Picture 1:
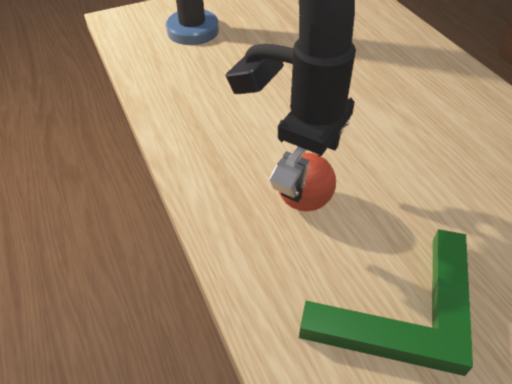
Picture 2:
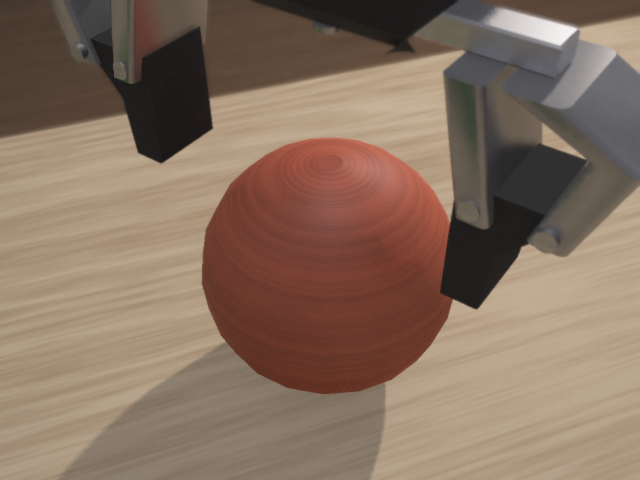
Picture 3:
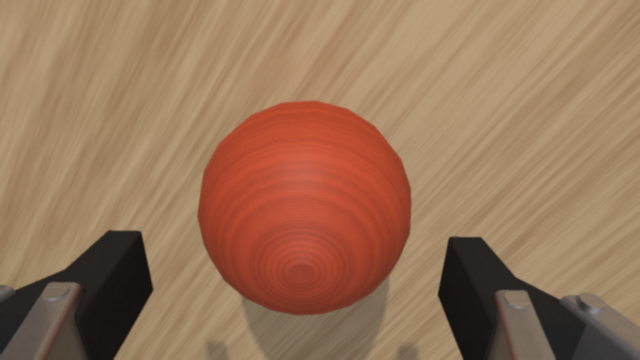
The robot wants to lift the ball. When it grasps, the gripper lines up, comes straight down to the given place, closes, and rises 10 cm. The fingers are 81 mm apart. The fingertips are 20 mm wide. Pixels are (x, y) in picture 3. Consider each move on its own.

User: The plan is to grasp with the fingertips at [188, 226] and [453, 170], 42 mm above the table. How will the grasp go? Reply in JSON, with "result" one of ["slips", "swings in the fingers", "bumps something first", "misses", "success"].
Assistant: {"result": "success"}

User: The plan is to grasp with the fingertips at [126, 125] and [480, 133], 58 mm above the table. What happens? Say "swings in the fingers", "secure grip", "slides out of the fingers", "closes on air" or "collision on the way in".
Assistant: closes on air

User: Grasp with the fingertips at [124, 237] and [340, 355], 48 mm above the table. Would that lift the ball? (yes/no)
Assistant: no

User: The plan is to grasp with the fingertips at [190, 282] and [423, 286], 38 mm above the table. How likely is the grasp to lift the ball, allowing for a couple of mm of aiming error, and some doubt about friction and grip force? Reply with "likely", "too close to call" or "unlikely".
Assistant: unlikely

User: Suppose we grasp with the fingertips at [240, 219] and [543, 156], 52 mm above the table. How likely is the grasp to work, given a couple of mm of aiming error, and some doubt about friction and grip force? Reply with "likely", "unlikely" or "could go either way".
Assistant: unlikely
